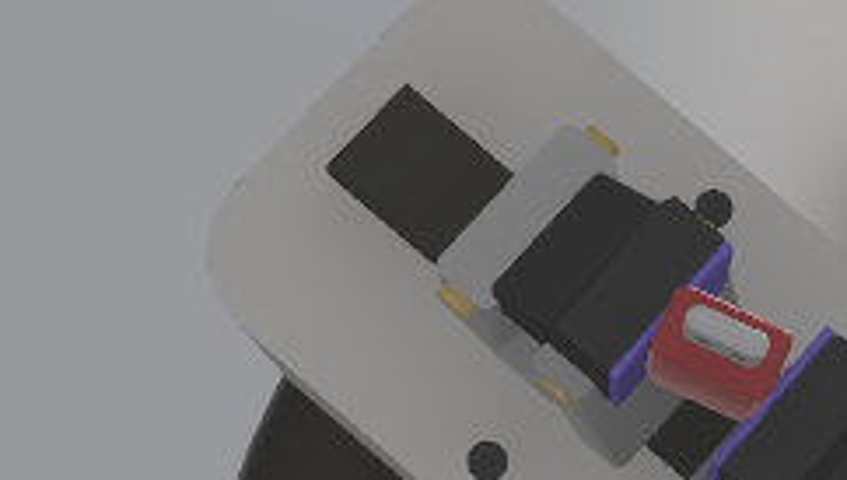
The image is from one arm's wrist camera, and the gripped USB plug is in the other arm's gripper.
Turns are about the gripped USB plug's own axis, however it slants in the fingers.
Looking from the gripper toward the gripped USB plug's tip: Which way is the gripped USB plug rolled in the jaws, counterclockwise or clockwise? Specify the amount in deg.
16° clockwise
